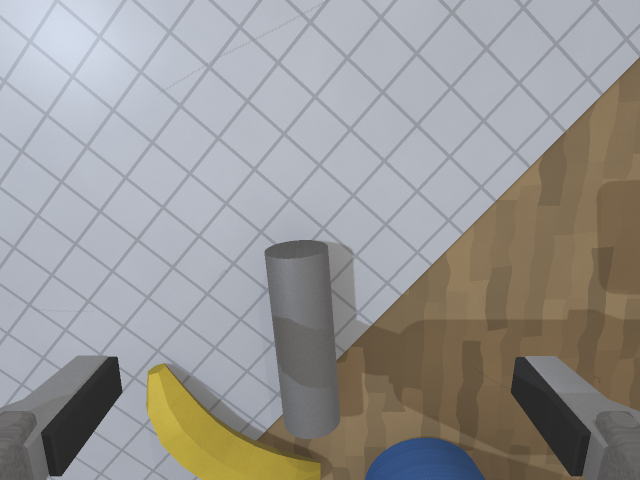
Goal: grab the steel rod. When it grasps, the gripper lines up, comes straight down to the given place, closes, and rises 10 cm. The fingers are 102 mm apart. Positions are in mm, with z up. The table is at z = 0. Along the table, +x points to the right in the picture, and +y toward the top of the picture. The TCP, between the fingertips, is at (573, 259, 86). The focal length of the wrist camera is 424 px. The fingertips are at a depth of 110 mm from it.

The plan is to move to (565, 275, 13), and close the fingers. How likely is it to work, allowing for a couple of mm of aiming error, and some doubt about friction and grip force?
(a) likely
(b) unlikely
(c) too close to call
c
